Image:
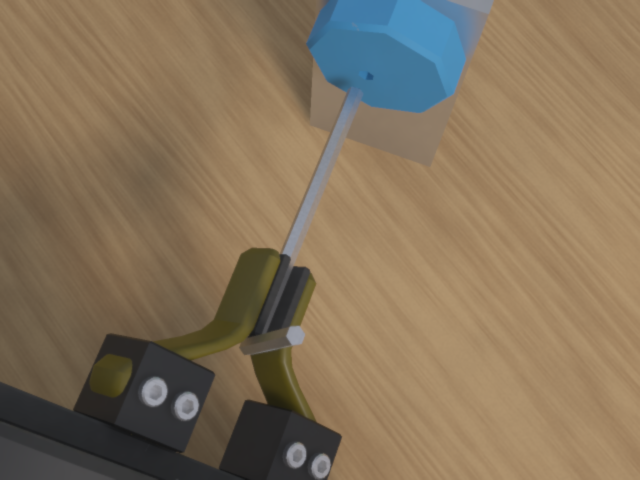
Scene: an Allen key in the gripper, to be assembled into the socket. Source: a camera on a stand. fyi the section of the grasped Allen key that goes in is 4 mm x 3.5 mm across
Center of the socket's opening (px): (366, 75)
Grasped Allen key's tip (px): (356, 90)
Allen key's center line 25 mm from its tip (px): (320, 176)
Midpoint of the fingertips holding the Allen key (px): (281, 260)
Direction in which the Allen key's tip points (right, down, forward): [0.35, -0.87, 0.36]
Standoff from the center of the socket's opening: 3.8 mm
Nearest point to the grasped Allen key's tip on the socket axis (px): (360, 88)
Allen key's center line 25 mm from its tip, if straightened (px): (320, 179)
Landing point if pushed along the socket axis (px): (361, 77)
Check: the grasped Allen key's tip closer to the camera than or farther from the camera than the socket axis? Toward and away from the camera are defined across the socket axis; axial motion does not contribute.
Farther
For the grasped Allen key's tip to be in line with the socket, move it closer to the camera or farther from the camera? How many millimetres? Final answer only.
2.0 mm closer
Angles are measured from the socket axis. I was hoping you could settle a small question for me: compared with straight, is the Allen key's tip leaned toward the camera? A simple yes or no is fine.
No
